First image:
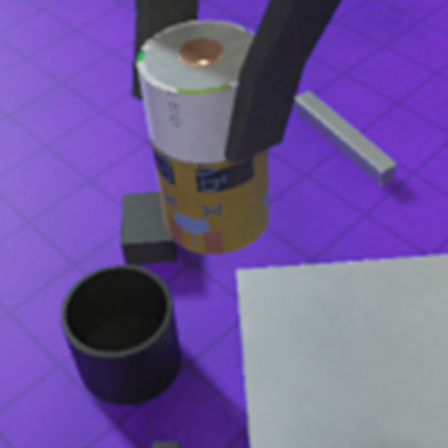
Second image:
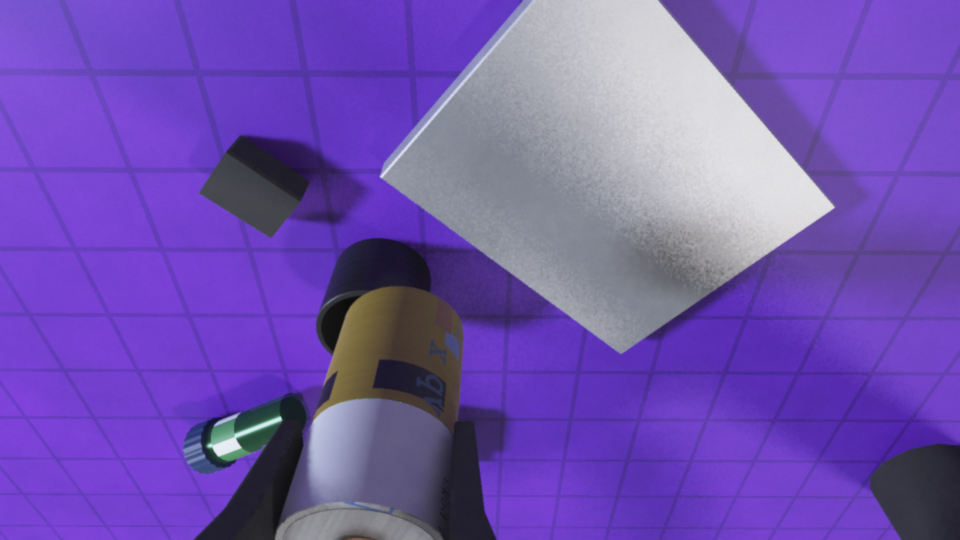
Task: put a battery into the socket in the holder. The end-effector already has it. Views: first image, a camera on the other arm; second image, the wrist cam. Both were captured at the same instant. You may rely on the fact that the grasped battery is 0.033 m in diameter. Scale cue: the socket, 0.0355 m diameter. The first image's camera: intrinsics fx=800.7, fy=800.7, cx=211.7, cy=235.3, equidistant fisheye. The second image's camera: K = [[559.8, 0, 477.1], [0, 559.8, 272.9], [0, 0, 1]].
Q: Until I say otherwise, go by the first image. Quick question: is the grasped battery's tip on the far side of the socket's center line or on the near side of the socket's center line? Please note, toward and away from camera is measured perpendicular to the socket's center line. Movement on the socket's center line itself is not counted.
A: Far side

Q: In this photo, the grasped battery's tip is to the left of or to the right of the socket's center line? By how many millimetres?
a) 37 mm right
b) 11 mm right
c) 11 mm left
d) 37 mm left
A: a

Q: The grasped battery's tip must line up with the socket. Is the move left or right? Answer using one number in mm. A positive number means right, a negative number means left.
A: -37

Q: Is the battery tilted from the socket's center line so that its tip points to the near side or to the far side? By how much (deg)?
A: Near side, 1°

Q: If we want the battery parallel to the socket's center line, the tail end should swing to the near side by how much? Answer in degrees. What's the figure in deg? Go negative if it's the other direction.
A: +1
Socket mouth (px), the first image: (115, 308)
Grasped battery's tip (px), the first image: (217, 215)
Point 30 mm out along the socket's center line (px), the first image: (101, 252)
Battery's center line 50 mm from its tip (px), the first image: (204, 87)
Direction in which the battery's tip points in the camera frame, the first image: [0.07, 0.66, 0.74]
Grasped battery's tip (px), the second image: (404, 332)
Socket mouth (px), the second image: (370, 333)
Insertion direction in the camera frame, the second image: [0.00, -0.60, 0.80]
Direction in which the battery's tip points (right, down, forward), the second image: [0.03, -0.60, 0.80]
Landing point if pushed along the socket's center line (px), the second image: (415, 259)
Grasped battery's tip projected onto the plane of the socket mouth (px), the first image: (222, 282)

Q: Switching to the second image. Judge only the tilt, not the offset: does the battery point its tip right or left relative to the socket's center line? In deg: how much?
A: Right, 1°

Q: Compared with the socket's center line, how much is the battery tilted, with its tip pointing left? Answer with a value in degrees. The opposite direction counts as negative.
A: -1
